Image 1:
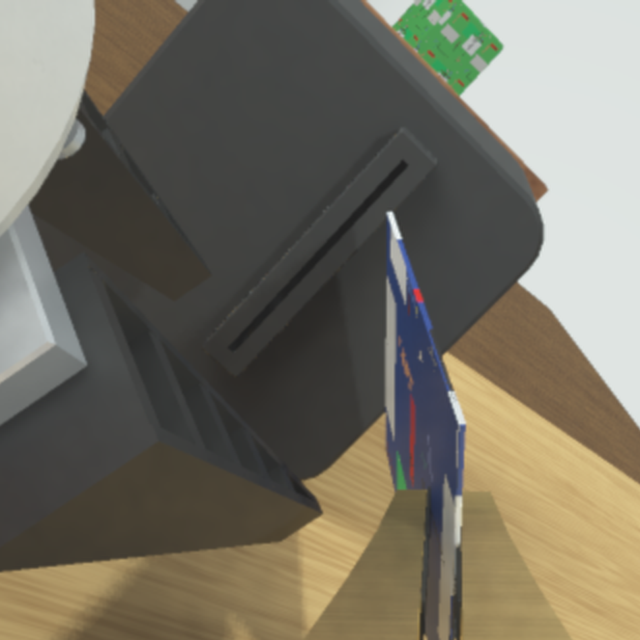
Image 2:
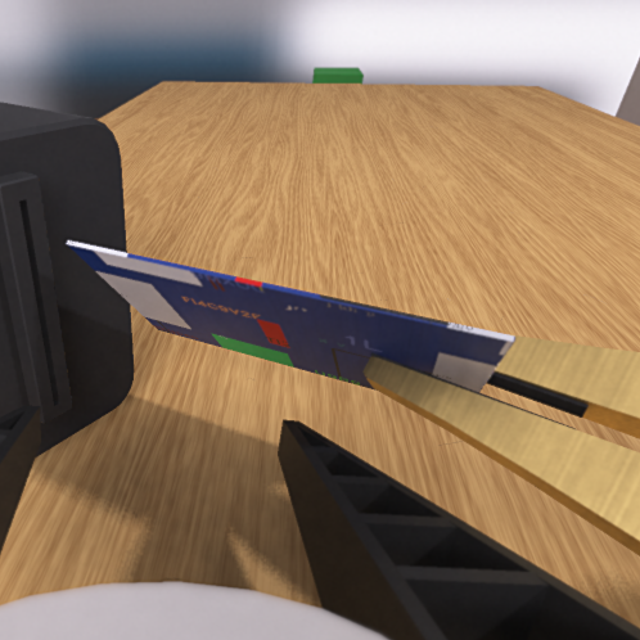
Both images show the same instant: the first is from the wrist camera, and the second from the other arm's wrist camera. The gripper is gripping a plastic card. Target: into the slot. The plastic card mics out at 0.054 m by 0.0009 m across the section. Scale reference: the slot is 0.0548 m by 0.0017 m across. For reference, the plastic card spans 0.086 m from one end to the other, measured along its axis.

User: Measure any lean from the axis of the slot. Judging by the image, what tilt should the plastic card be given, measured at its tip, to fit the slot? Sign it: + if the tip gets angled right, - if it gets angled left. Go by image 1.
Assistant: 10°
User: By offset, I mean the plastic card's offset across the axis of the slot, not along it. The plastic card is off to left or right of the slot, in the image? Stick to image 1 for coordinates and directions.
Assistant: Right
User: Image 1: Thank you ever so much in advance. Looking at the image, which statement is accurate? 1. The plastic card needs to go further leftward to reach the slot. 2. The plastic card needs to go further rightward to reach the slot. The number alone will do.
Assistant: 1
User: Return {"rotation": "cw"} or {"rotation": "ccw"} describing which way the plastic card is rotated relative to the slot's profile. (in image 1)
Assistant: {"rotation": "ccw"}
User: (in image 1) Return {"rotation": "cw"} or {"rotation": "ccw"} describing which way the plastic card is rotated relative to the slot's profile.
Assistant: {"rotation": "ccw"}
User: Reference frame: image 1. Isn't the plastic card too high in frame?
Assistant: No
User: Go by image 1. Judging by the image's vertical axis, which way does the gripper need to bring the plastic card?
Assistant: Up
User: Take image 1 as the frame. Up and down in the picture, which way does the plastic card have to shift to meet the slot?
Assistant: Up
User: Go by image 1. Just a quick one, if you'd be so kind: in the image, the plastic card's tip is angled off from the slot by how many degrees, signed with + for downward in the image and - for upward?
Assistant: -9°
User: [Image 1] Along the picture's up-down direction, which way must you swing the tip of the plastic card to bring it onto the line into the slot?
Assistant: Downward
